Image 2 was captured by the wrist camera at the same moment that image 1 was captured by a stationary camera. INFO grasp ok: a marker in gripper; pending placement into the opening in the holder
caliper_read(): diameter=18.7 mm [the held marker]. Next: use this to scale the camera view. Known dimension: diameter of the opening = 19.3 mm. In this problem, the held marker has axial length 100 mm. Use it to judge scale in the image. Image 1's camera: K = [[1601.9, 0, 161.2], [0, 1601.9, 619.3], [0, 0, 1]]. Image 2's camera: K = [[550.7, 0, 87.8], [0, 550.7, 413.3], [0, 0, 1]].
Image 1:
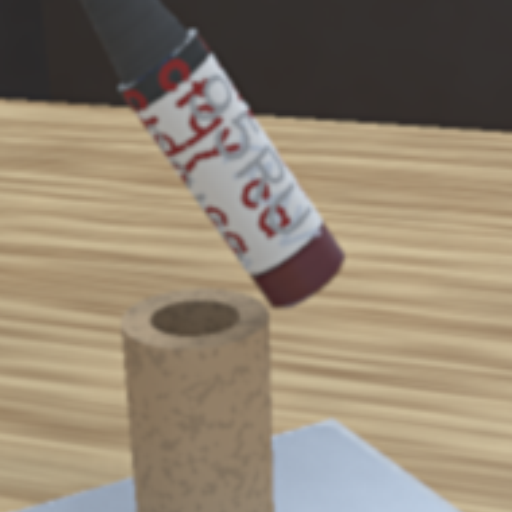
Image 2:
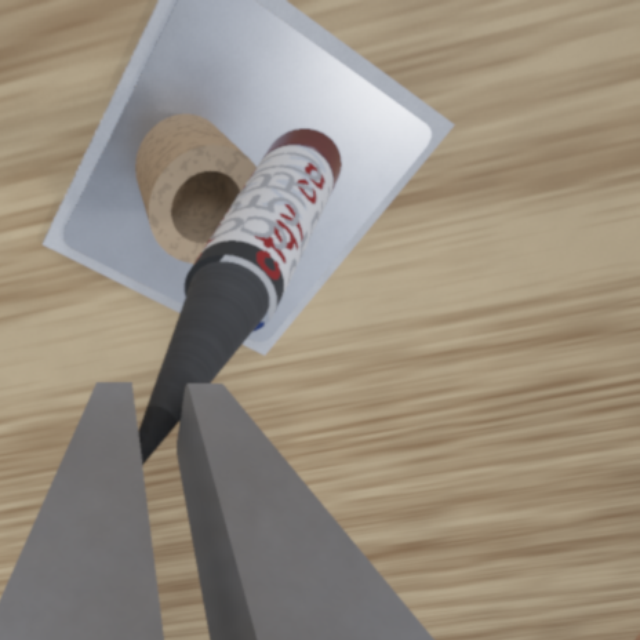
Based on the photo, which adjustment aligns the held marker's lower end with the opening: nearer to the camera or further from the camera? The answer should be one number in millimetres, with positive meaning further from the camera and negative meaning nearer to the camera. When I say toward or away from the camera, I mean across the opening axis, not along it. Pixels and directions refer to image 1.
1.4
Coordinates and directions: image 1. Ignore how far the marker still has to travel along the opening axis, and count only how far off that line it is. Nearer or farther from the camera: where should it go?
farther
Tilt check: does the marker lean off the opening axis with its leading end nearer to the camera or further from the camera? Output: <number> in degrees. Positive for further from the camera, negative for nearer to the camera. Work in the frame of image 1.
-4
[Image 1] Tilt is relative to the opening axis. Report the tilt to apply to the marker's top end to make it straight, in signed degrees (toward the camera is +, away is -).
+4°
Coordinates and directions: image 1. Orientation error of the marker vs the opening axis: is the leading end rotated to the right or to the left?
right
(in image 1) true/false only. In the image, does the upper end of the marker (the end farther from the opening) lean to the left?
true
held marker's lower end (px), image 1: [310, 283]
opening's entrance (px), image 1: [194, 317]
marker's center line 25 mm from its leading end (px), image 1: [242, 185]
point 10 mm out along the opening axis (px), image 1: [192, 273]
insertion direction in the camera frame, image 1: [0.06, 0.83, 0.56]
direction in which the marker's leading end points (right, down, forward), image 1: [0.58, 0.71, 0.39]
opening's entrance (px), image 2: [206, 208]
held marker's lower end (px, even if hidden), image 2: [302, 165]
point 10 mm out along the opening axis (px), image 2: [213, 219]
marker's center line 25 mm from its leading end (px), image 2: [273, 217]
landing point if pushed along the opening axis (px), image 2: [293, 158]
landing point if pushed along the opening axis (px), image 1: [310, 315]
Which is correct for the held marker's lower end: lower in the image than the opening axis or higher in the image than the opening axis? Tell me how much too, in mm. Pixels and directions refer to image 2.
higher, 12.5 mm
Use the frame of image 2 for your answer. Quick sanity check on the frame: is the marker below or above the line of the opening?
Above
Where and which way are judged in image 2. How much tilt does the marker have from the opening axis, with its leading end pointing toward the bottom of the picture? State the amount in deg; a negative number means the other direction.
-15
